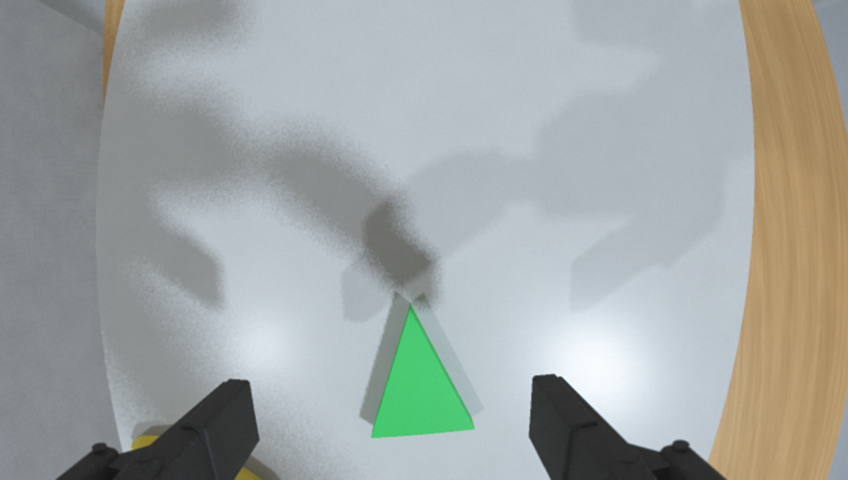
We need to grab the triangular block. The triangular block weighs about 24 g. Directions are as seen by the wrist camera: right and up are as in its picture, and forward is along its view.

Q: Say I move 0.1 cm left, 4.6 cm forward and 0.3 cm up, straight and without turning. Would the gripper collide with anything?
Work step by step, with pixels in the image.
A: Path of the gripper's tip: (390, 415) to (395, 368)
Height above the table: 7.6 cm to 3.0 cm
Nothing is in the way.
Answer: No.
